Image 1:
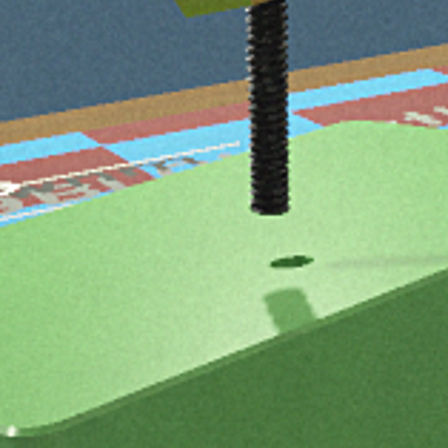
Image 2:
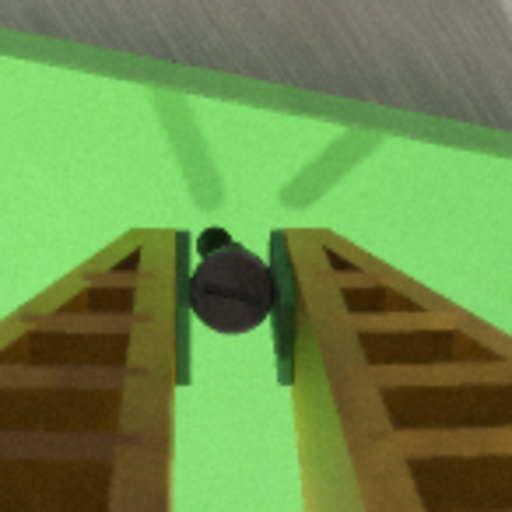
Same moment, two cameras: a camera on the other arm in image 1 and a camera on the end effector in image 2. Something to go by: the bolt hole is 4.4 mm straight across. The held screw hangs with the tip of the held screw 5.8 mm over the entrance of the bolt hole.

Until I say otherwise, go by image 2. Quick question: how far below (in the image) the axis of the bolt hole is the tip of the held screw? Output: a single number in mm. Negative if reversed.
+0.1
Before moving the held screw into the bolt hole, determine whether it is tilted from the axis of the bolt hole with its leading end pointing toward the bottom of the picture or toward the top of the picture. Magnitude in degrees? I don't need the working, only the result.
down, 9°
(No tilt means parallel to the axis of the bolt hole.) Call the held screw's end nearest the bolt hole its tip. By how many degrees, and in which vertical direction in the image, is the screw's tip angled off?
9° down
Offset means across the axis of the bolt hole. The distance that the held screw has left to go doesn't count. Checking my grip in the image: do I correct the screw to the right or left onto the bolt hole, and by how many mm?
Left, 1.9 mm
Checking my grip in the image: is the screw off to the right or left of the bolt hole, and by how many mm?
Right, 1.9 mm
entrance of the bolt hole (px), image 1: (291, 262)
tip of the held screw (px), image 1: (270, 210)
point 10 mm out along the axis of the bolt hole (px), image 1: (275, 161)
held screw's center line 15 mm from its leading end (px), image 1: (267, 53)
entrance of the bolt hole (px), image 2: (214, 245)
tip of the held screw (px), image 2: (232, 258)
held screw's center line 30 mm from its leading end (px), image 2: (232, 291)
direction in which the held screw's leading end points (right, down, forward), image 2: [0.04, 0.03, 1.00]
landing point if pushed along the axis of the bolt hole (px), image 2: (231, 245)
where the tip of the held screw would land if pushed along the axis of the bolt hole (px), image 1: (279, 267)
